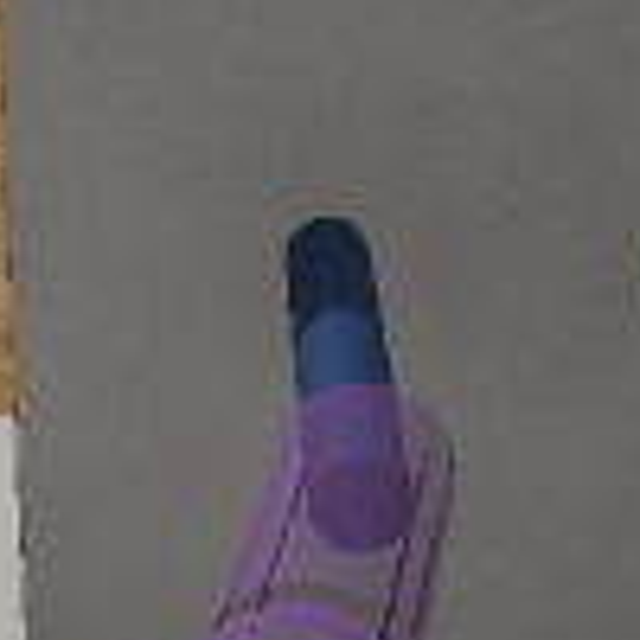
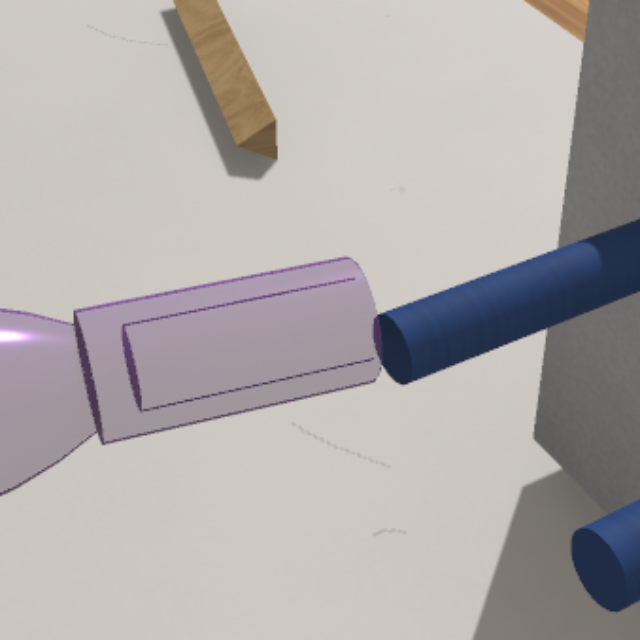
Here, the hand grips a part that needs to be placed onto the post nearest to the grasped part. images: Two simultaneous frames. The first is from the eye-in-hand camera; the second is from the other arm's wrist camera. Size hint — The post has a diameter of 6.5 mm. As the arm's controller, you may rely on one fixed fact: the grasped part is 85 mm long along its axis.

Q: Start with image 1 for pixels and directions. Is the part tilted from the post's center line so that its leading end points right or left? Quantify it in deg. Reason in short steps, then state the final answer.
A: Leading end at (366, 464)
10 mm back along its center line: (343, 548)
If it were straight, that would be at (378, 550)
The difference has a component of 34.9 px left
At about 18.31 px/mm, that's 34.9 / 18.31 = 1.9 mm
Its back end leans asin(1.9 / 10) = 11° that way, so its leading end points right
Answer: 11° right
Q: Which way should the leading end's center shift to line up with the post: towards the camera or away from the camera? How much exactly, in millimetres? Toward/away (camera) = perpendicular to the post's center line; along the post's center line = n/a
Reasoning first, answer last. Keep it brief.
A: Image 1: leading end at (366, 464), post at (360, 506)
Image 2: leading end at (361, 319), post at (392, 349)
Let g be the gap along the axis, d the offset away from image 1's camera, and s the offset to the right in image 1
s ≈ 0.7 mm
In image 1 it looks -2.4 mm out along the axis: 0.49 g + 0.87 d = -2.4
In image 2 it looks 1.5 mm out along the axis: 0.91 g + 0.25 d - 0.33 s = 1.5
Solving: g = 3.1 mm, d = -4.5 mm
Answer: 4.5 mm away
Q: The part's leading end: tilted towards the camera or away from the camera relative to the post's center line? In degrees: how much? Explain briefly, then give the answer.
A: Leading end at (366, 464)
10 mm back along its center line: (343, 548)
If it were straight, that would be at (378, 550)
The difference has a component of 4.9 px towards the camera
At about 15.75 px/mm, that's 4.9 / 15.75 = 0.3 mm
Its back end leans asin(0.3 / 10) = 2° that way, so its leading end points away from the camera
Answer: 2° away
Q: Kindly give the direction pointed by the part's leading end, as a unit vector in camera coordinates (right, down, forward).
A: [0.17, -0.47, 0.87]
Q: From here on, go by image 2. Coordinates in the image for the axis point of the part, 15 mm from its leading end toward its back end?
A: (183, 357)
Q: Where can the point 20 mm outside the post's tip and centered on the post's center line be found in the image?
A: (178, 430)
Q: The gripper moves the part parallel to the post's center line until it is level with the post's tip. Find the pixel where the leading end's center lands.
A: (393, 307)
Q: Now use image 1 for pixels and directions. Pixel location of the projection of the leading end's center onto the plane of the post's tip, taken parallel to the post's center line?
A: (362, 439)
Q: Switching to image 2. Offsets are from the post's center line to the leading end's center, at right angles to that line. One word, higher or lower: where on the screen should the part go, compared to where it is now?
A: lower
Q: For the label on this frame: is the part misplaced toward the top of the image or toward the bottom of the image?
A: Top
